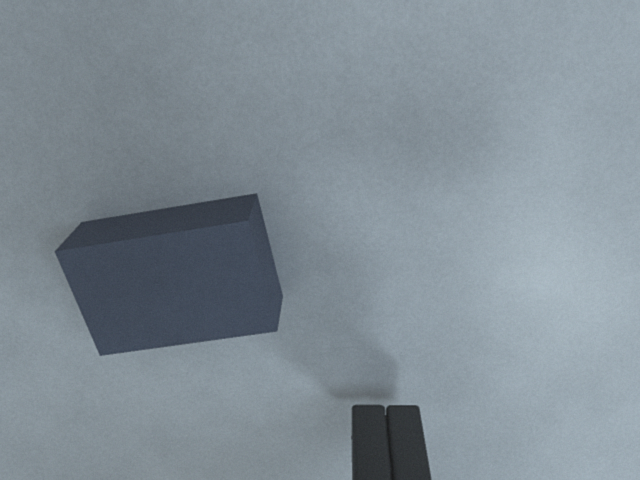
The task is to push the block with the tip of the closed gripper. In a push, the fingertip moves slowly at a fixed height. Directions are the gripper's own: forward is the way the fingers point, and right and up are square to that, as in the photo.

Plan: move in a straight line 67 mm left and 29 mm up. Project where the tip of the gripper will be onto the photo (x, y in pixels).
(65, 313)

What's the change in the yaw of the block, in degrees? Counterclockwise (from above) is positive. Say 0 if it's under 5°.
-25

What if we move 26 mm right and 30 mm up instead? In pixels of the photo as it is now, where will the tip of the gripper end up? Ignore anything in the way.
(519, 308)
